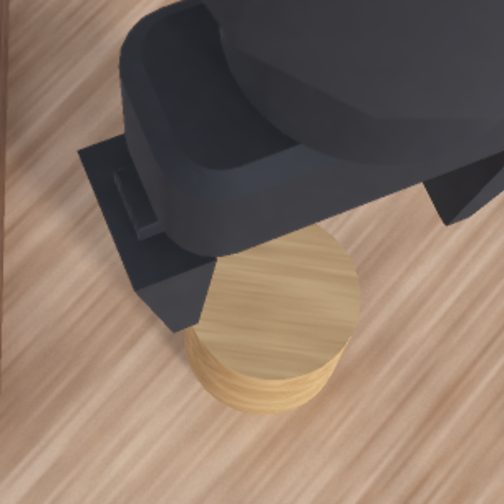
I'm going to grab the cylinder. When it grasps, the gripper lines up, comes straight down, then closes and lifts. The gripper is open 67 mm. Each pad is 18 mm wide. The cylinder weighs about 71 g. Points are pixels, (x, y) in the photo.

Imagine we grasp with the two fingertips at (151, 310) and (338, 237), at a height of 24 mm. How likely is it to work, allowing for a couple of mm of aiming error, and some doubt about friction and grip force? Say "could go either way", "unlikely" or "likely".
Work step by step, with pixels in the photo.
Way in: clear.
The fingers overlap it by 29 mm from their tips.
Width at the pads: 51 mm
Once gripped, the pads press on it about 15° from head-on.
Weight: about 71 g
Center of mass: (267, 317), 18 mm horizontally from the middle of where it's gripped
The pads can hold that.
Answer: likely
